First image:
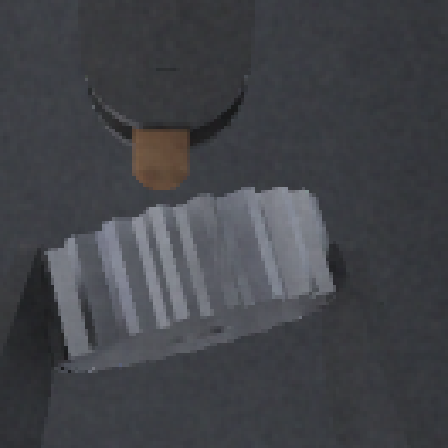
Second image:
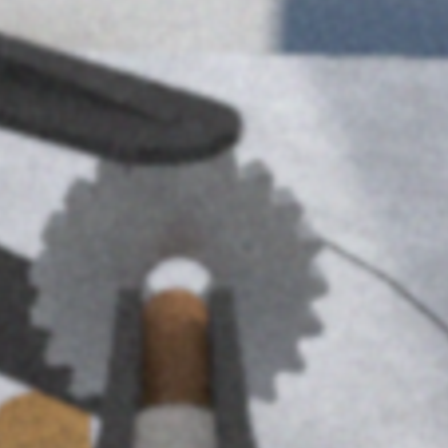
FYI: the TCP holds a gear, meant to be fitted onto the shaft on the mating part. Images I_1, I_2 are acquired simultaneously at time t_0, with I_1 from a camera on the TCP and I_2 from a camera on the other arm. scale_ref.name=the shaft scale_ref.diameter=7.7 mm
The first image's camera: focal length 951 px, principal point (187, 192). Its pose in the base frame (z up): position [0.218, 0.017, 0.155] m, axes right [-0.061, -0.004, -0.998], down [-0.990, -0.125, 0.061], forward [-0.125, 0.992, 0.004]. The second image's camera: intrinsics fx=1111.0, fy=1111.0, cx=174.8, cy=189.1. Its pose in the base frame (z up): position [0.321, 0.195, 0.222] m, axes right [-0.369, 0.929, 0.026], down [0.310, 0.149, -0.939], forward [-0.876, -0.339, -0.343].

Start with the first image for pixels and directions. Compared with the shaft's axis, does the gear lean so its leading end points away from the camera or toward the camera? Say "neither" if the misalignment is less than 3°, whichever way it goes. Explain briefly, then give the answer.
If it were straight, the gear would be seen about 78° from end-on
It's seen about 78° from end-on
Its tail end leans 78 - 78 = 0°
Answer: neither
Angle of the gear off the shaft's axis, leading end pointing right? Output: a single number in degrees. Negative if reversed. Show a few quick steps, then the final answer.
Leading end at (175, 238)
10 mm back along its center line: (193, 307)
If it were straight, that would be at (175, 310)
The difference has a component of 17.9 px right
At about 7.36 px/mm, that's 17.9 / 7.36 = 2.4 mm
Its tail end leans asin(2.4 / 10) = 14° that way, so its leading end points left
Answer: -14
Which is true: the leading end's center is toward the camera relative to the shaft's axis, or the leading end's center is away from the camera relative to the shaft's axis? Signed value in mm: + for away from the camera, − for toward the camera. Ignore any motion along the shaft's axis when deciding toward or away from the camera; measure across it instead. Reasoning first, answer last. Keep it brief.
The first image: leading end at (175, 238), shaft at (161, 185)
The second image: leading end at (179, 293), shaft at (175, 307)
Let g be the gap along the axis, d the offset away from the first image's camera, and s the offset to the right in the first image
s ≈ 2.0 mm
In the first image it looks 7.3 mm out along the axis: 0.97 g + 0.26 d = 7.3
In the second image it looks 0.6 mm across the axis (right is positive): 1.0 d + 0.01 s = 0.6
Solving: g = 7.4 mm, d = 0.6 mm
Answer: +0.6
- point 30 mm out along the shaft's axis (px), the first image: (160, 405)
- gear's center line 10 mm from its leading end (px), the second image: (178, 275)
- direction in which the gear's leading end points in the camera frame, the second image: [0.01, 0.16, -0.99]
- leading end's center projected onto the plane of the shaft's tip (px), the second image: (179, 320)
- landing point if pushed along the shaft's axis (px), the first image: (175, 186)
